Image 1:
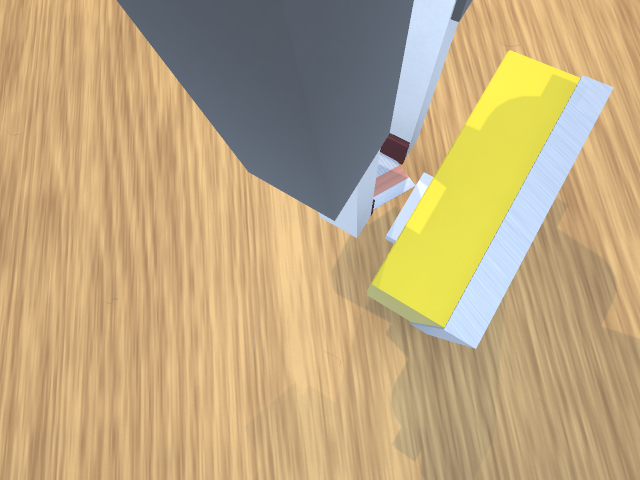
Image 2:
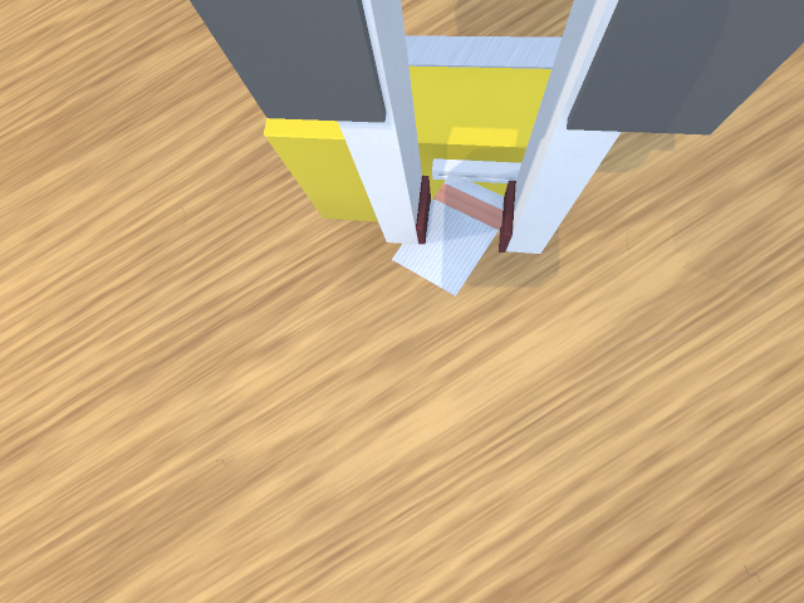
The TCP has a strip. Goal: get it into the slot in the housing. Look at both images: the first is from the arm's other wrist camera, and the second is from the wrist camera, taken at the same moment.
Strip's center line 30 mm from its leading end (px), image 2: [428, 269]
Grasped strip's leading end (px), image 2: [482, 187]
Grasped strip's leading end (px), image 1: [390, 200]
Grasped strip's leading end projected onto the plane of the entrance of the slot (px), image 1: [402, 207]
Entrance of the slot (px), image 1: [404, 205]
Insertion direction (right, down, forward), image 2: [0.12, -0.97, 0.20]

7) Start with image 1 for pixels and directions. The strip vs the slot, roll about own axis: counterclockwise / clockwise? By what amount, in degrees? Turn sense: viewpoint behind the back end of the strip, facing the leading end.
Counterclockwise, 9°

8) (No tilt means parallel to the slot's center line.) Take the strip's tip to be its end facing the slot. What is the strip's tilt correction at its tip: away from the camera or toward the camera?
The tip needs 10° away from the camera.

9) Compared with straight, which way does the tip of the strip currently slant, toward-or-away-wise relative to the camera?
Toward the camera

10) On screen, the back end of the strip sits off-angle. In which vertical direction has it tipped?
Up

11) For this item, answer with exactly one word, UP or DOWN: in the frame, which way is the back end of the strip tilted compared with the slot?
UP
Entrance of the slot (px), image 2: [476, 177]
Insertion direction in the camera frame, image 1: [0.84, 0.50, -0.20]
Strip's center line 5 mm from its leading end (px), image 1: [382, 189]
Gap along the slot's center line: 0.5 cm

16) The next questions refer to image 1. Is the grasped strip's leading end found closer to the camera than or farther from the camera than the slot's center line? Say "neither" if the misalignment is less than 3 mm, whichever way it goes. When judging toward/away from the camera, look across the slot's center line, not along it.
Closer

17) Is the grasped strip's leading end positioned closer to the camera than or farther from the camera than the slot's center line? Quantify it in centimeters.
Closer, 0.4 cm
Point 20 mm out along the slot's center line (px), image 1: [357, 180]

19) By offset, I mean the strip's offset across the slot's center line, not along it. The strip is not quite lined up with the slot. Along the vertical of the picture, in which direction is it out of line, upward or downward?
Downward
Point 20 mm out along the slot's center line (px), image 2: [471, 237]
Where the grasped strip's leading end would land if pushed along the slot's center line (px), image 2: [484, 171]

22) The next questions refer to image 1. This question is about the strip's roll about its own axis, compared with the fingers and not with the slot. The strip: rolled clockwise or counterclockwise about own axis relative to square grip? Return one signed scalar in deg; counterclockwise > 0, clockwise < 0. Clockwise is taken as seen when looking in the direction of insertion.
9
